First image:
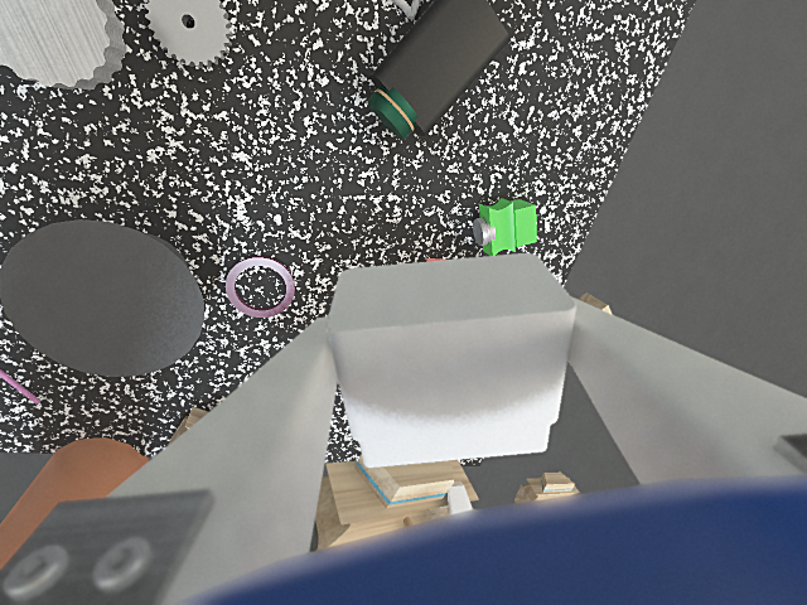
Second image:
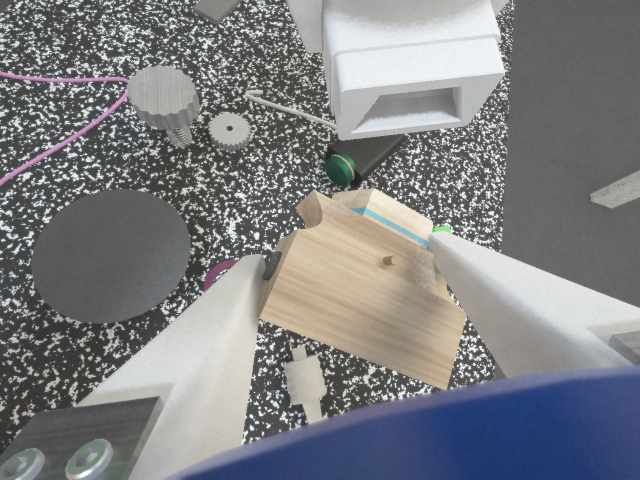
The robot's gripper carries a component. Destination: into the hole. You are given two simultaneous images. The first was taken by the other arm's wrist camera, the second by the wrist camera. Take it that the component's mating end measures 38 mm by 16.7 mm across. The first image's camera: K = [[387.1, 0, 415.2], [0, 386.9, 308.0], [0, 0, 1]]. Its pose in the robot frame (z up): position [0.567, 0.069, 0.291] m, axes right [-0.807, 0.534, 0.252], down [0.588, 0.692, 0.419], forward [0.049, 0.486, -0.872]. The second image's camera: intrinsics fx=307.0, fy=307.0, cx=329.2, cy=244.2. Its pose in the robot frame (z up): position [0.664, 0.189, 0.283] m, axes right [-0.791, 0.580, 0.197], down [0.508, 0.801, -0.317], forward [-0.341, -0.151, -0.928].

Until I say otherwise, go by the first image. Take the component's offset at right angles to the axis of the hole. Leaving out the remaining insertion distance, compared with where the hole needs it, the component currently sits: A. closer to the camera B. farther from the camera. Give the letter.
B
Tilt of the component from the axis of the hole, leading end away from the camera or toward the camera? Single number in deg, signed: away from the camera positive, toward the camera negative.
3
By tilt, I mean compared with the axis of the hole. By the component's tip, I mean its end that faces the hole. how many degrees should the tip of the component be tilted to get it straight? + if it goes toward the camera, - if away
+3°
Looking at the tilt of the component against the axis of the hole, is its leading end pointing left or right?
Right
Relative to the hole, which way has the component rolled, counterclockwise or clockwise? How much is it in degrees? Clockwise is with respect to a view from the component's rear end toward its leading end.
Clockwise, 21°
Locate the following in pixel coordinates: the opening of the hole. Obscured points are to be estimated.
[449, 421]
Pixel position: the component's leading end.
[419, 463]
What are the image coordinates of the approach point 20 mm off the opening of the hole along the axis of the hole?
[451, 464]
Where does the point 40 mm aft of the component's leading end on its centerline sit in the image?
[377, 526]
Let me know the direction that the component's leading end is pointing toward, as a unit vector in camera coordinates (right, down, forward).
[0.41, -0.81, -0.42]
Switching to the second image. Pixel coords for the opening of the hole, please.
[412, 110]
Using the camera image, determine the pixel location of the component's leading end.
[391, 210]
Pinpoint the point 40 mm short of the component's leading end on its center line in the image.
[350, 323]
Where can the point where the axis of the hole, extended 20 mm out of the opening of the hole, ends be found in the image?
[424, 165]
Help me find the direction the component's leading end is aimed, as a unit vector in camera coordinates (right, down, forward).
[0.37, -0.90, 0.24]
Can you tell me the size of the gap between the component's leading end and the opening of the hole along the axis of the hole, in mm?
30.6 mm
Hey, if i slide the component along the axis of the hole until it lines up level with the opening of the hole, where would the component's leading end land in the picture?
[377, 131]
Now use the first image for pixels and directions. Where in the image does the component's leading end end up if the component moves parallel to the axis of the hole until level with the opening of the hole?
[412, 401]
